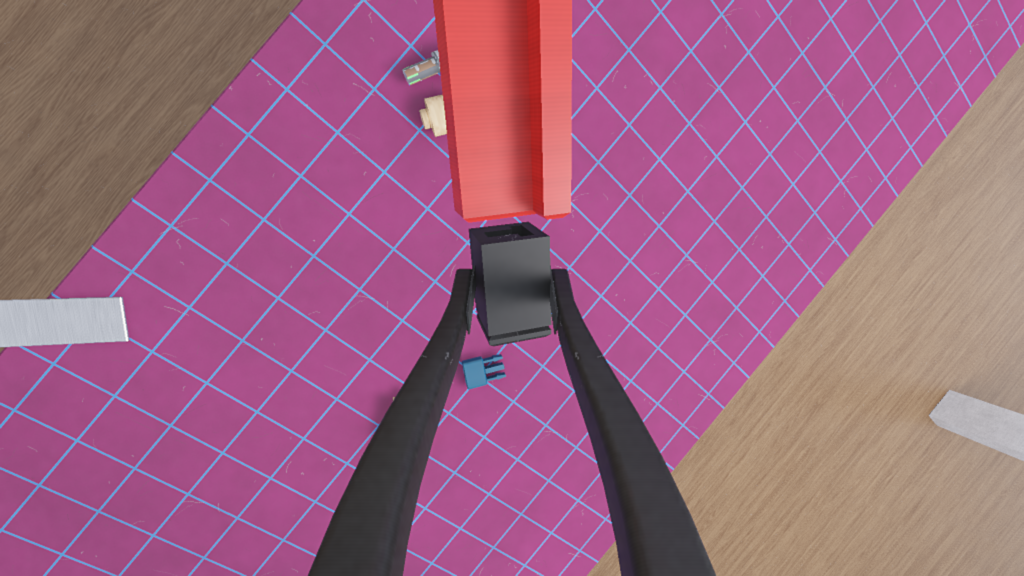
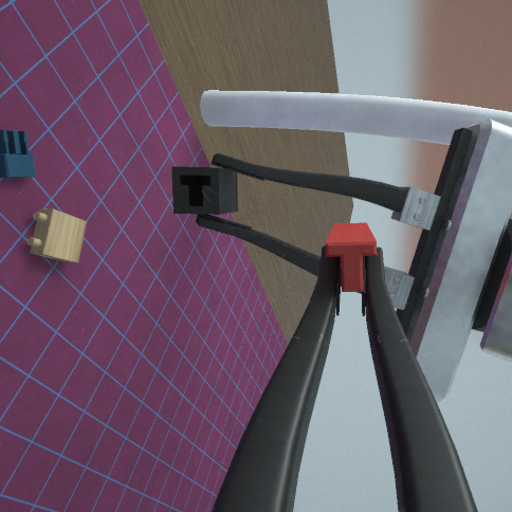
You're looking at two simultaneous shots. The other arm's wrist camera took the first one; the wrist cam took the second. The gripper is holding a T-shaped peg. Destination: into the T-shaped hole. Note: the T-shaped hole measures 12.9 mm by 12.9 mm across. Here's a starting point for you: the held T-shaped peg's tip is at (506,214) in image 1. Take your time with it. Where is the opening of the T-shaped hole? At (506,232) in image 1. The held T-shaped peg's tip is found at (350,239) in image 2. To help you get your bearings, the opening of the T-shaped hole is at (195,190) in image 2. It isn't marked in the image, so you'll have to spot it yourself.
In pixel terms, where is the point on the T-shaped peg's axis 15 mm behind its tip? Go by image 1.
(499,83)

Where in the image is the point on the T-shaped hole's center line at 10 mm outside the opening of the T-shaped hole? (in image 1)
(505,198)

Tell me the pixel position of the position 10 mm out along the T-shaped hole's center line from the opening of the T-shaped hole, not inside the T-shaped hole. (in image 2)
(186,190)

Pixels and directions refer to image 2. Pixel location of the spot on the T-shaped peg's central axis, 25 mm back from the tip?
(351,247)

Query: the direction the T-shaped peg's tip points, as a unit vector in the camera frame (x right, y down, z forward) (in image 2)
[0.00, -0.16, 0.99]

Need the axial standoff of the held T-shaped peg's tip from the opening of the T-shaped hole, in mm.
20.3

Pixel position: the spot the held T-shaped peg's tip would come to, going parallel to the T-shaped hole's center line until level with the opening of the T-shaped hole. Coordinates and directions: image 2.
(351,234)

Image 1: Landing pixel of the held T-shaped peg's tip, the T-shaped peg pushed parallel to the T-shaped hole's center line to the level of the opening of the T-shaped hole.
(514,351)

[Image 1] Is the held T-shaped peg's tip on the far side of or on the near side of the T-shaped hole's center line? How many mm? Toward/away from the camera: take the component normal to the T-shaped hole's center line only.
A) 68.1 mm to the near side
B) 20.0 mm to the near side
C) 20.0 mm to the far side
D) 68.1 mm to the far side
A
